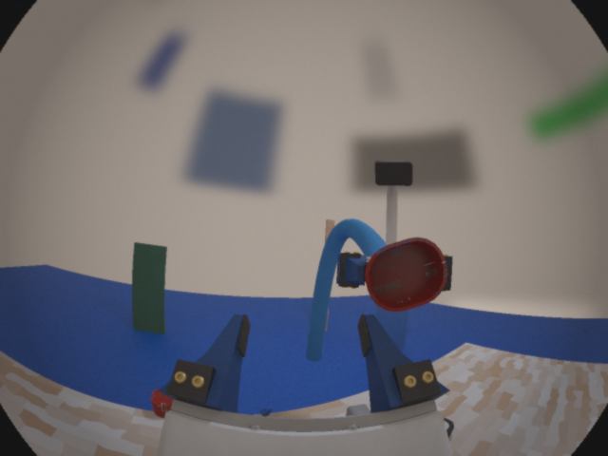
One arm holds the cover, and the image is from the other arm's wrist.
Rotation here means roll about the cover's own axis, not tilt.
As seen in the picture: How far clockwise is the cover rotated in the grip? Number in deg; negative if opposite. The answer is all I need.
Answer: -18

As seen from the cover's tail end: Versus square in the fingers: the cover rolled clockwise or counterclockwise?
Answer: clockwise

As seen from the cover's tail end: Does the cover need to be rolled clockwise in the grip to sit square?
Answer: no

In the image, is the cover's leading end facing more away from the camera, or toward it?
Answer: toward
